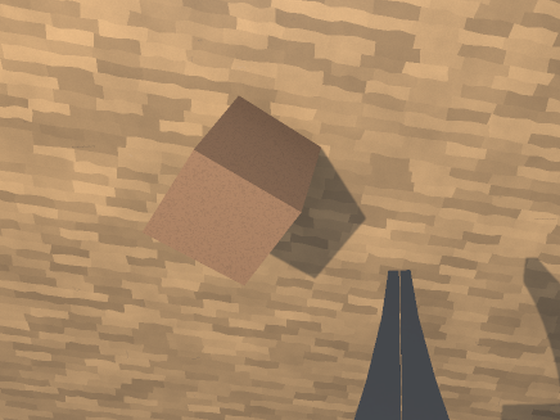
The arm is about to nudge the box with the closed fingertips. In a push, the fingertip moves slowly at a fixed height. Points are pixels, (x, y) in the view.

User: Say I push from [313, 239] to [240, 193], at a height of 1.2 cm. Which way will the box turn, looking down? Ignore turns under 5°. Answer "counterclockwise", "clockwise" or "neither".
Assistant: clockwise
